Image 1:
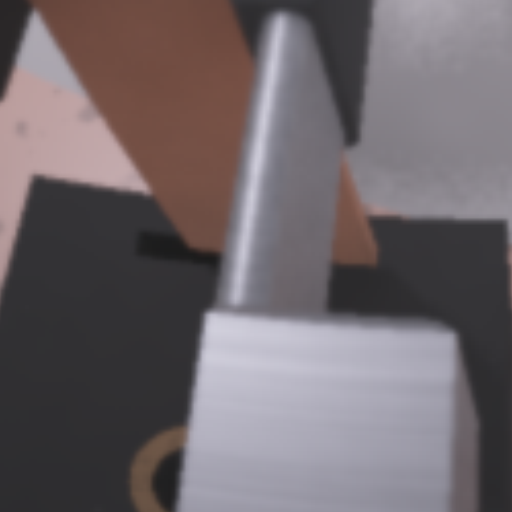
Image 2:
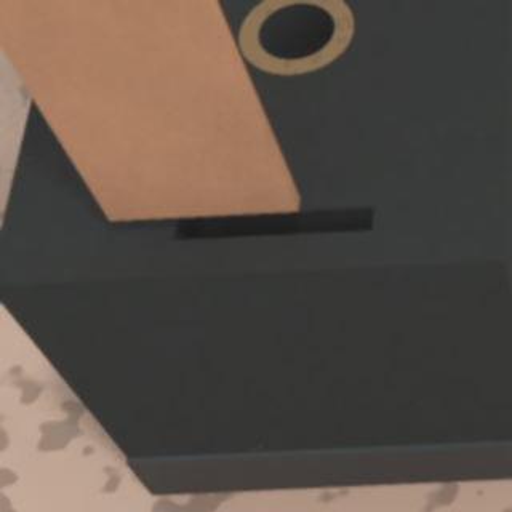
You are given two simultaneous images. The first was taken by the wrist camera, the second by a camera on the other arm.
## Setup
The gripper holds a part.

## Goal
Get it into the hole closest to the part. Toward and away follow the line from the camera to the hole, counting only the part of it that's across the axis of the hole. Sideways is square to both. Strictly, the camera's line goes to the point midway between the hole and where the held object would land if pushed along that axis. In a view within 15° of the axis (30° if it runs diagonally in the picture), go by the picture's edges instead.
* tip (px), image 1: [283, 251]
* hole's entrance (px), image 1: [229, 254]
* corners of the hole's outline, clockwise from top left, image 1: [139, 230], [327, 251], [325, 276], [134, 253]
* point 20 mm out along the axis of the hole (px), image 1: [196, 203]
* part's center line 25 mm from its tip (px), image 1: [246, 183]
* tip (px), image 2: [205, 210]
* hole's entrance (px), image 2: [273, 222]
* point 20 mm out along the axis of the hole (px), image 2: [225, 118]
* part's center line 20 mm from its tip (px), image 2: [149, 103]
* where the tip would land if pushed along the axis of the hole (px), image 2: [213, 226]
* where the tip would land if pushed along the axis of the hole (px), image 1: [287, 259]

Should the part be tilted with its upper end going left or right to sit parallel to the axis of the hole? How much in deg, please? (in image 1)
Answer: 0°
